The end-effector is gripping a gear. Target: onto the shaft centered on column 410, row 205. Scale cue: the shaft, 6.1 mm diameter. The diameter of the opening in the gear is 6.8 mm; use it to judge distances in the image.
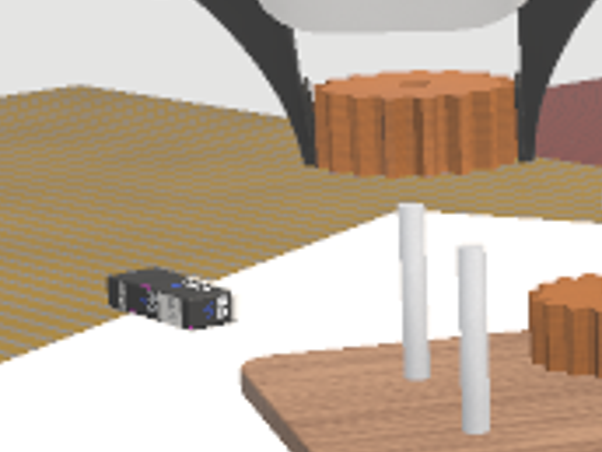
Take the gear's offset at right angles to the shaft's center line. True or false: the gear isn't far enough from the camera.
True
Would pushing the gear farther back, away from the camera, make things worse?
No
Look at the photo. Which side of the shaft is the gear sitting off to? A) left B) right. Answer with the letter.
B
